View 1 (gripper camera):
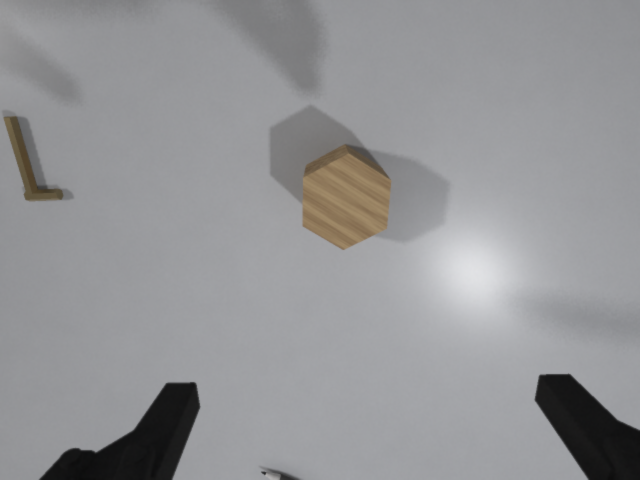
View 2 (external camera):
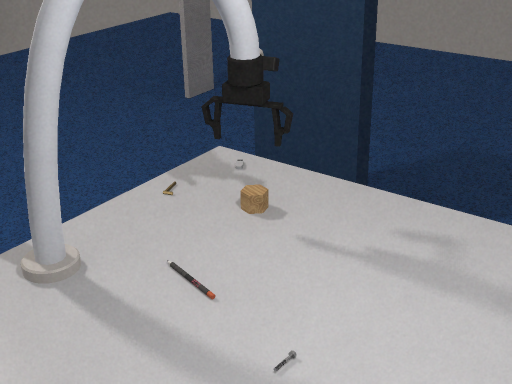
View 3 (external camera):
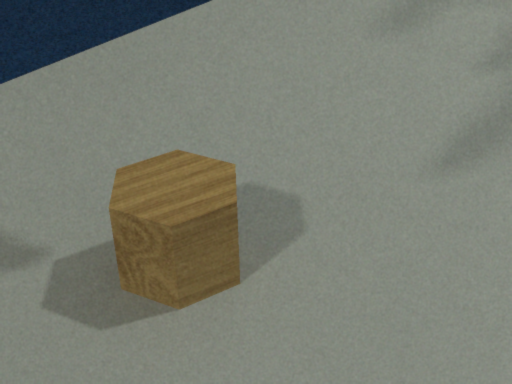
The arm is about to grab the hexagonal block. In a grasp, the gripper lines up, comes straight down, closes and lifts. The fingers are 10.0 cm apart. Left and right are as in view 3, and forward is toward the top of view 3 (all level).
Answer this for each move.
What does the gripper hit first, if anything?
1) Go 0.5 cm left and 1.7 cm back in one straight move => Nothing
